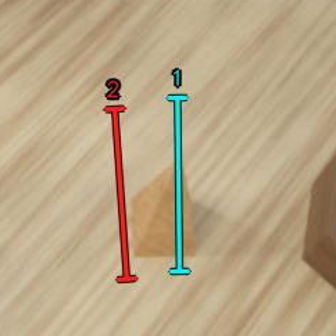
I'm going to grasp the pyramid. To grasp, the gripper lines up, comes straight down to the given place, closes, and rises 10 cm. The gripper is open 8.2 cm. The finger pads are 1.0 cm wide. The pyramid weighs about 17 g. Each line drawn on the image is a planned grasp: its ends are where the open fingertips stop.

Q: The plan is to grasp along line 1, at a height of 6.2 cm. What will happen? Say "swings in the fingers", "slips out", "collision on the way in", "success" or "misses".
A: success
